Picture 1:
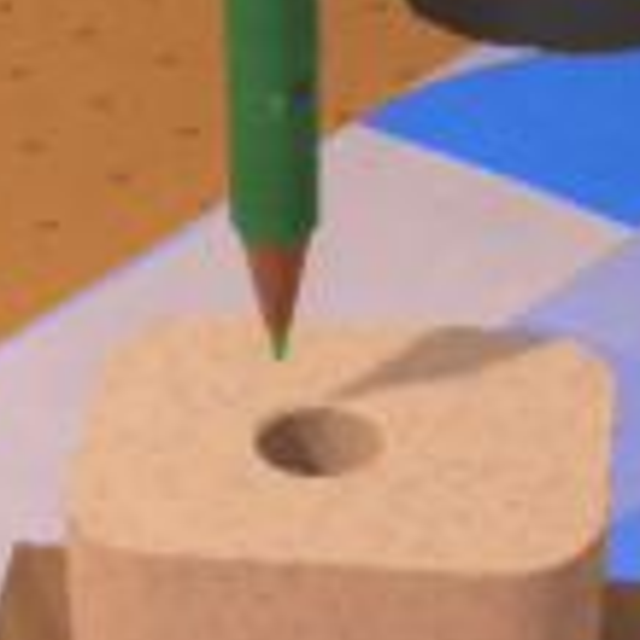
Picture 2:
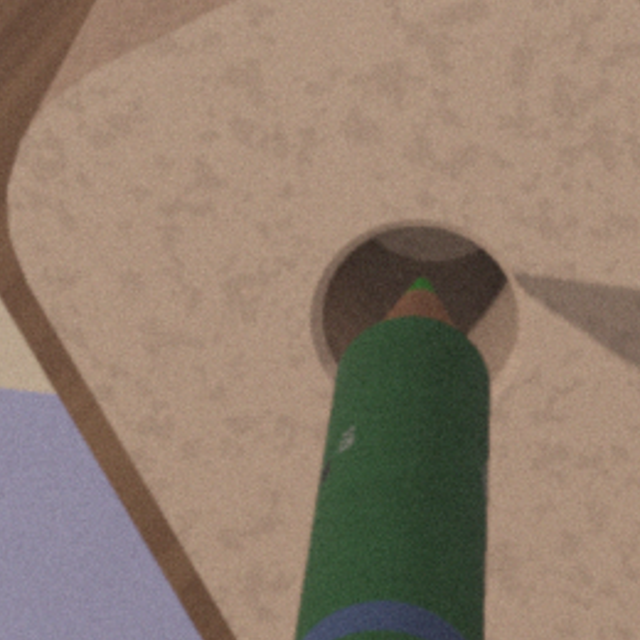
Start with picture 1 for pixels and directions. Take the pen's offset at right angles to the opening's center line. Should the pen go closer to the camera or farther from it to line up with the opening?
Closer
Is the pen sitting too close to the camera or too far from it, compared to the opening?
Too far
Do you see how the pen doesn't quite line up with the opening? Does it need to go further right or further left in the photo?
It needs to go further right.
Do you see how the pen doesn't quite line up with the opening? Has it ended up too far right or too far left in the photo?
It's ended up too far left.
